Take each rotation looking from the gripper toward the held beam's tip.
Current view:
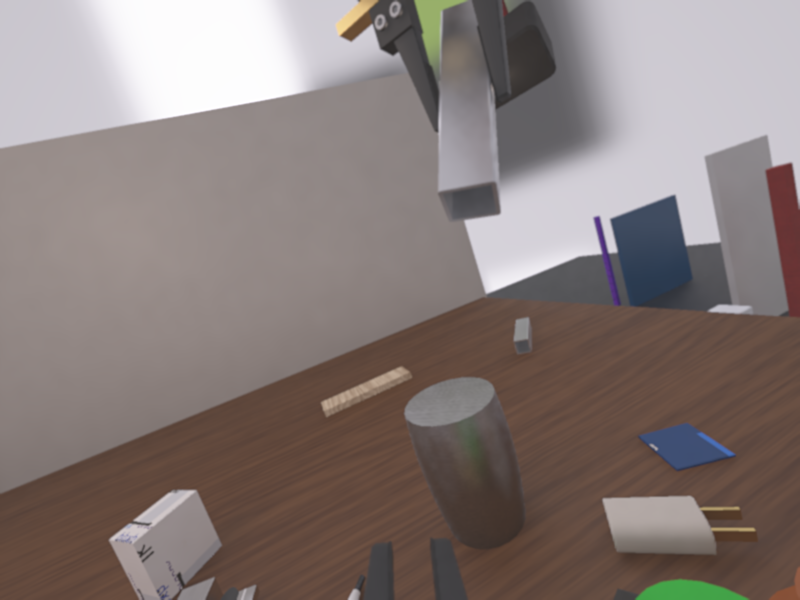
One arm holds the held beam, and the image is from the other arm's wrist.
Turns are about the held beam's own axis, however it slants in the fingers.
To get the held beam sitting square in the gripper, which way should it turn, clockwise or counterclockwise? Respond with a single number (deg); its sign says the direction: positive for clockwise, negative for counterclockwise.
18
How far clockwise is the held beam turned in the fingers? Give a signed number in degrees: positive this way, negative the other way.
-18
